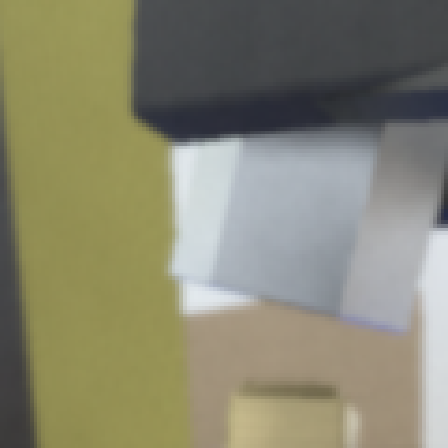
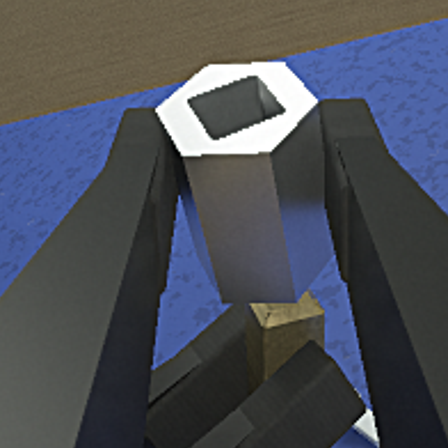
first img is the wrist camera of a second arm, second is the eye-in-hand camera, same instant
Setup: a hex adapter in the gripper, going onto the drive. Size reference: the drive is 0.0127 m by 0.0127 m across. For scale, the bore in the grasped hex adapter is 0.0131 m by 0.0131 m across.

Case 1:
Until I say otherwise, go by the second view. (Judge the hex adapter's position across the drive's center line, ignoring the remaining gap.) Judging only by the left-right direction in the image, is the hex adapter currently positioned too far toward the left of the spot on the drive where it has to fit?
Yes
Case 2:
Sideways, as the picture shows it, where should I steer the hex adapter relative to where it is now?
Further right
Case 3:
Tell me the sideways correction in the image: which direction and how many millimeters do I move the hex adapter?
Right, 3.2 mm
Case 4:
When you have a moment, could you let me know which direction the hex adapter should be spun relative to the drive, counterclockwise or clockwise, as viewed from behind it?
Clockwise
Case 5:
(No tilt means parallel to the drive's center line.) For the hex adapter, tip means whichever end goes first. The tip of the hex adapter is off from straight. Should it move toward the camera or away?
toward
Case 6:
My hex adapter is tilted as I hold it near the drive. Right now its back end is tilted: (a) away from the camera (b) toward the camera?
b
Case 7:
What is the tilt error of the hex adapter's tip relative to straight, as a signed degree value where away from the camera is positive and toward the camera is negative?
+15°
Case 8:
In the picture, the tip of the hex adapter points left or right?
right
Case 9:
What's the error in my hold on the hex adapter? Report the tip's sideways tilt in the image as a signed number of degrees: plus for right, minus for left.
7°
